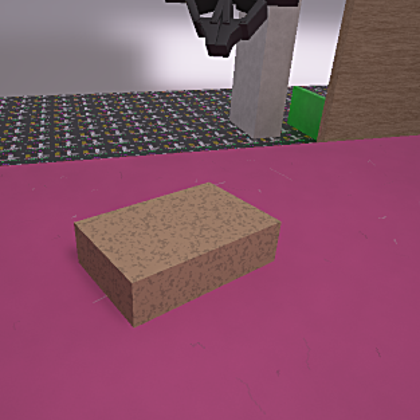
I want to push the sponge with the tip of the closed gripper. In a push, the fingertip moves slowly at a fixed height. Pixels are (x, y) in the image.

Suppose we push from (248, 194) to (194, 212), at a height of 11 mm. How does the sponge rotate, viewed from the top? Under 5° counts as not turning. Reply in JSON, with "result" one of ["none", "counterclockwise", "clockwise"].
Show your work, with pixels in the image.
In the image, it goes mostly left.
The center of mass is at (178, 242).
The push's line passes above the center of mass.
Pushing left, above the center of mass, turns it counterclockwise.
Answer: {"result": "counterclockwise"}
